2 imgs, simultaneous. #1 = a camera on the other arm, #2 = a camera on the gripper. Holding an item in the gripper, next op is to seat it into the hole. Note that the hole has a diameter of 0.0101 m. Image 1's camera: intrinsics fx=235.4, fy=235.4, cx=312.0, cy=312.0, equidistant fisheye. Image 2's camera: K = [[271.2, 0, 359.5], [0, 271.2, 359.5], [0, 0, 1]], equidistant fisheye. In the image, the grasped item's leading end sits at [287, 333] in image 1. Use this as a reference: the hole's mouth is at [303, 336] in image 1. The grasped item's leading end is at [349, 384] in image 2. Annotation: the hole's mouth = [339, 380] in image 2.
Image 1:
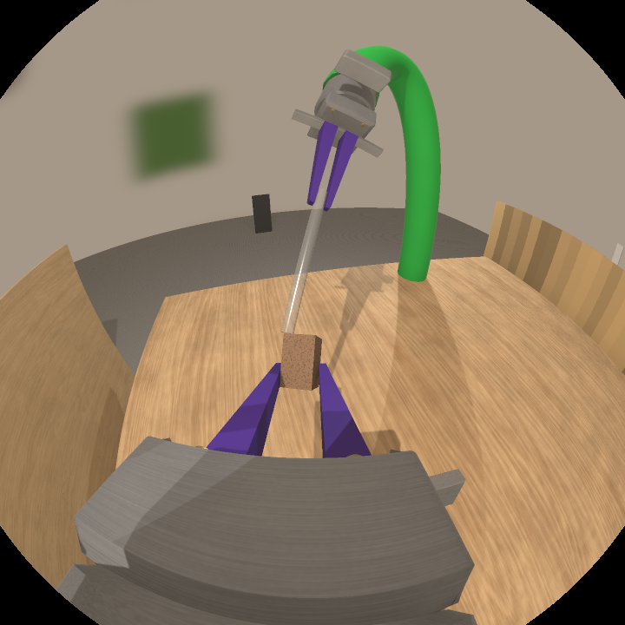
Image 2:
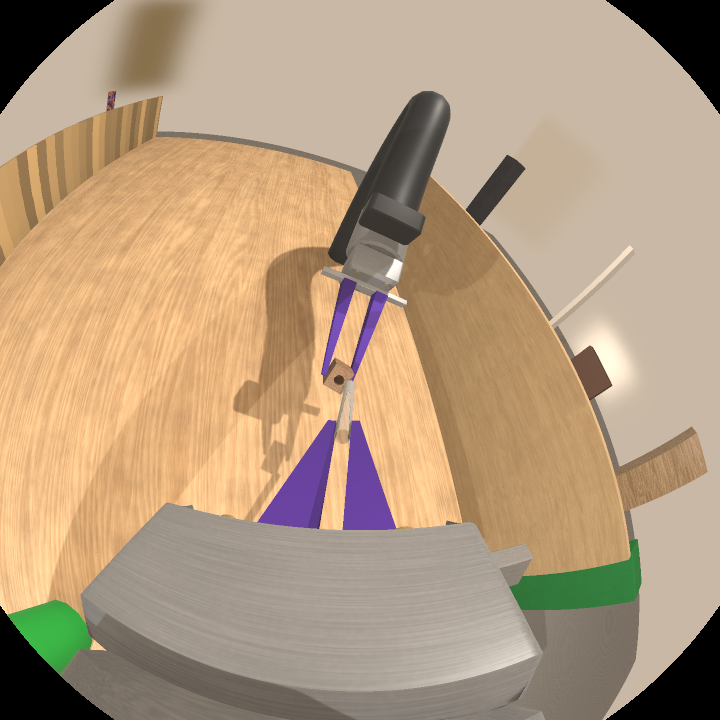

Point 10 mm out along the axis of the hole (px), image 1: [304, 321]
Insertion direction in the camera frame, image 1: [-0.07, 0.98, -0.20]
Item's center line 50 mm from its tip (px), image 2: [347, 399]
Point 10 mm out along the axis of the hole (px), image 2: [339, 383]
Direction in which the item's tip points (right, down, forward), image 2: [0.00, -0.14, 0.99]
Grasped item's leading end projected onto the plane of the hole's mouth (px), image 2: [349, 384]
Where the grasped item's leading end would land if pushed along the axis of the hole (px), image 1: [286, 335]
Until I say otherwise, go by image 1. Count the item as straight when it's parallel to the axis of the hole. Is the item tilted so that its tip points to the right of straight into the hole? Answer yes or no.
no
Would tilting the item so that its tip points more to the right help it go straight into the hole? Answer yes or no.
yes
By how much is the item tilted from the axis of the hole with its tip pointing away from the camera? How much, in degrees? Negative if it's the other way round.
1
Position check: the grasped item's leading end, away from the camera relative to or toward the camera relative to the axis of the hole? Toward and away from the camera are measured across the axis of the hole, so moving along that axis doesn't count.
Away
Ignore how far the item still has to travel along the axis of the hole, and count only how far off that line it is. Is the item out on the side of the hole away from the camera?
Yes
